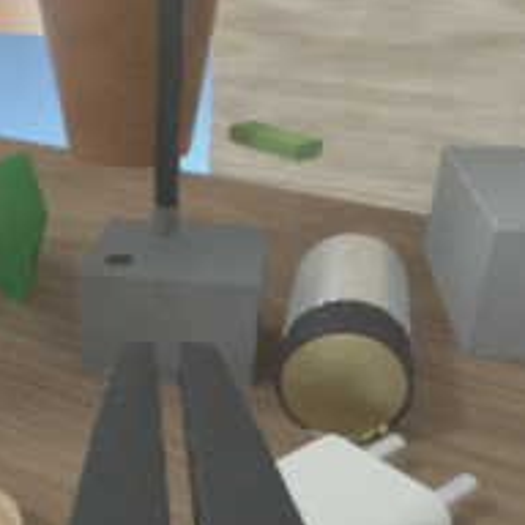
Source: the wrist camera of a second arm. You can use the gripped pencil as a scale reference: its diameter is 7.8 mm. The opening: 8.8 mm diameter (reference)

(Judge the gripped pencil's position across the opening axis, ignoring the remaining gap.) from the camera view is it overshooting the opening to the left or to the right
to the right
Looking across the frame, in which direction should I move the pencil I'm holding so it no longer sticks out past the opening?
To the left.
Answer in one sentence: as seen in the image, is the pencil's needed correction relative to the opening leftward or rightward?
Its needed correction is leftward.
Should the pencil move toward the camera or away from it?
toward
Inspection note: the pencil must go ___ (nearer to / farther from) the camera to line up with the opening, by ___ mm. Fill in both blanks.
Nearer to, 15.7 mm
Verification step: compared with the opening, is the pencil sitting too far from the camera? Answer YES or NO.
YES
